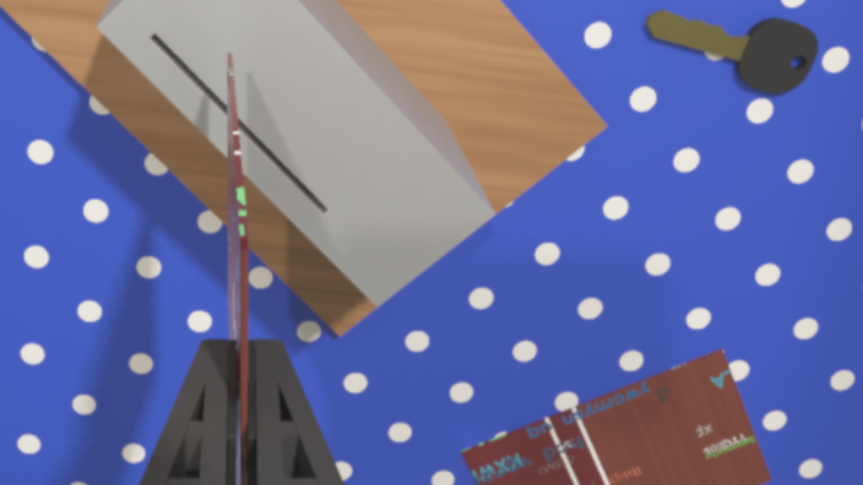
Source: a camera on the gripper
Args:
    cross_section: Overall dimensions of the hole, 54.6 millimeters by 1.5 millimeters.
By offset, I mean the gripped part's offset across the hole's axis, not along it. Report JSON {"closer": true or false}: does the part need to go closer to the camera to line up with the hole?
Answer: {"closer": true}

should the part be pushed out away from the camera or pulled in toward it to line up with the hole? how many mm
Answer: pulled in toward the camera, 5.1 mm

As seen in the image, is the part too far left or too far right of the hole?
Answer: Too far left

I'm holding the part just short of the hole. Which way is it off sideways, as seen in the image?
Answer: Left.

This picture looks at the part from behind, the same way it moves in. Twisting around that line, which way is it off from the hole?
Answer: Clockwise.

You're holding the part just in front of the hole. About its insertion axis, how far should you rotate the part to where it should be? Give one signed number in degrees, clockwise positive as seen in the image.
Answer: -42.9°

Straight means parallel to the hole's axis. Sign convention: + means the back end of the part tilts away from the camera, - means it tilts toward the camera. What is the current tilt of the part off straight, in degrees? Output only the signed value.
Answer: -1.6

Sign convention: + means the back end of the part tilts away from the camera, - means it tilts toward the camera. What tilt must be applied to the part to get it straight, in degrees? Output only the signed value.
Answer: +1.6

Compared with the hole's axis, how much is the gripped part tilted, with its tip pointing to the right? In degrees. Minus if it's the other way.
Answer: -1.7

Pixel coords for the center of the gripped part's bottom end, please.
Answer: (230, 185)

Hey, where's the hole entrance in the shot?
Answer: (242, 127)

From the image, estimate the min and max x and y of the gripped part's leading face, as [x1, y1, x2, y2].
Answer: [227, 59, 232, 301]

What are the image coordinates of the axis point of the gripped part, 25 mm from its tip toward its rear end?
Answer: (232, 236)

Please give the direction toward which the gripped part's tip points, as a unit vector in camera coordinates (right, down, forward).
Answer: [-0.03, -0.34, 0.94]

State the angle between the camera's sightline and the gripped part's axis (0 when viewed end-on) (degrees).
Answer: 21.2

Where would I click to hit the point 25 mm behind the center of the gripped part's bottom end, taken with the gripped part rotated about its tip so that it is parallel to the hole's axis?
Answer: (228, 240)

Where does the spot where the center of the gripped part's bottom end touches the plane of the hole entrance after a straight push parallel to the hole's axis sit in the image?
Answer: (230, 149)
